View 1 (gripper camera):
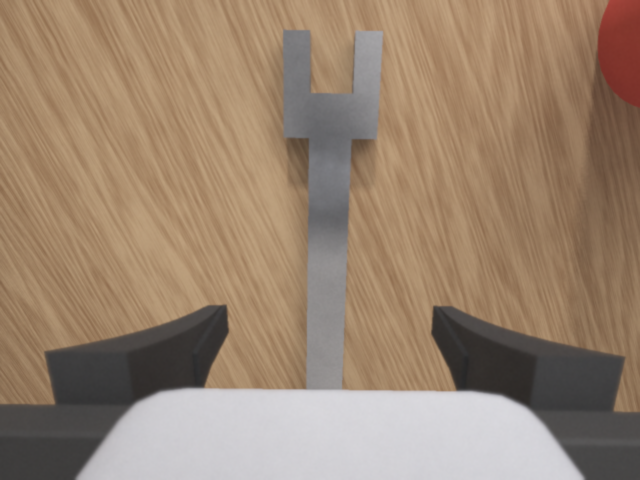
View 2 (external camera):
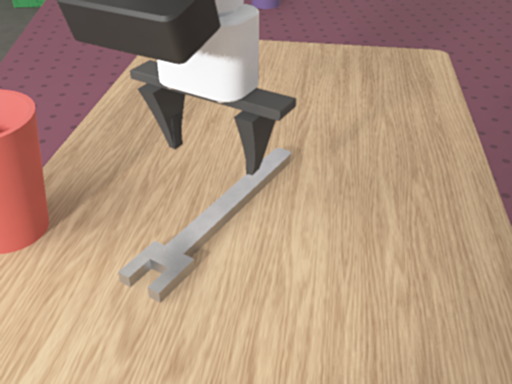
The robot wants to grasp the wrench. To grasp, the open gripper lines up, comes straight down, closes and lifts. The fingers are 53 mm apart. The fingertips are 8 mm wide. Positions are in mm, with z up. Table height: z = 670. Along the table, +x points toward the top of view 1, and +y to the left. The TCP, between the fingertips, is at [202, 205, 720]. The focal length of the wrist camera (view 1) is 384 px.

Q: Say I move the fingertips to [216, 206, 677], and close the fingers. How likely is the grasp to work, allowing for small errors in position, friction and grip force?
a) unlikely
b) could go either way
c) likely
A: b

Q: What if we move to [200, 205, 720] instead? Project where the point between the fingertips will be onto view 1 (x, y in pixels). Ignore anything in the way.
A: [329, 328]

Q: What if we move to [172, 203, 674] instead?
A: [336, 335]

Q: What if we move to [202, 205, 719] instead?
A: [329, 318]

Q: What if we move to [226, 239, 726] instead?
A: [184, 238]
